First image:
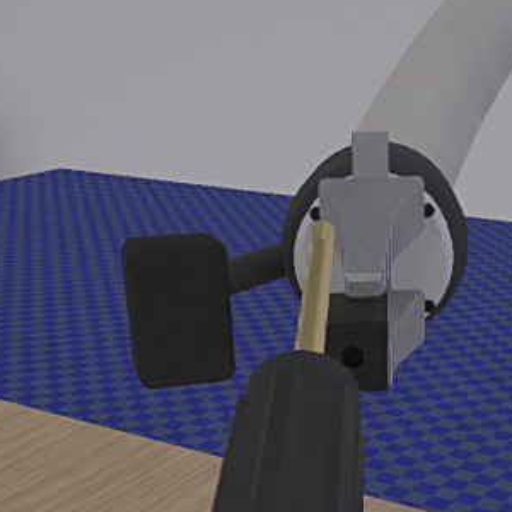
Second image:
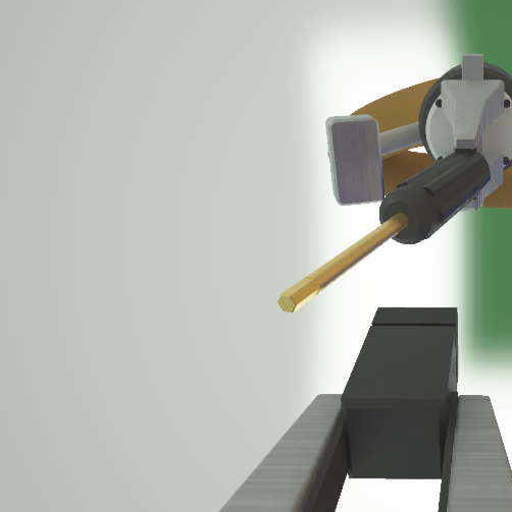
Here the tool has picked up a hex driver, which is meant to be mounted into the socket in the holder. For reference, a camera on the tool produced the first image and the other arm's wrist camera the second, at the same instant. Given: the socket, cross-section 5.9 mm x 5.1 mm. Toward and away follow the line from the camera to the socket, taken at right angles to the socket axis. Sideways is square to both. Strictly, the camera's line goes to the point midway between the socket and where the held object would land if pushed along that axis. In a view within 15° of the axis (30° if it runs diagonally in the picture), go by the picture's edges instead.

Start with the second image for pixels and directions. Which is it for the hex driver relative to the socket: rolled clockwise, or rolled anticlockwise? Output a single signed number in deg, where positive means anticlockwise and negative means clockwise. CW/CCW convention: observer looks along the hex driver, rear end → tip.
0
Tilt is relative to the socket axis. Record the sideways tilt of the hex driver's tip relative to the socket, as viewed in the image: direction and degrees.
Left, 14°
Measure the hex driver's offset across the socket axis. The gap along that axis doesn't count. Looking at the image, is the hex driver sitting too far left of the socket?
Yes
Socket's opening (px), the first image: [352, 357]
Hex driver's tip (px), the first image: [324, 230]
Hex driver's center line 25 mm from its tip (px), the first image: [317, 283]
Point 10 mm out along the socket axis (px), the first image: [351, 369]
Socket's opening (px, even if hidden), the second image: [419, 340]
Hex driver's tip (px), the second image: [286, 304]
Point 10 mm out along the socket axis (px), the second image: [424, 319]
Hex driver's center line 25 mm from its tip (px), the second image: [341, 263]
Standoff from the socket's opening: 7 mm
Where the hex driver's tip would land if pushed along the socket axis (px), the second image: [275, 319]
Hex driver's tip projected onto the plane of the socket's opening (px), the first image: [326, 226]
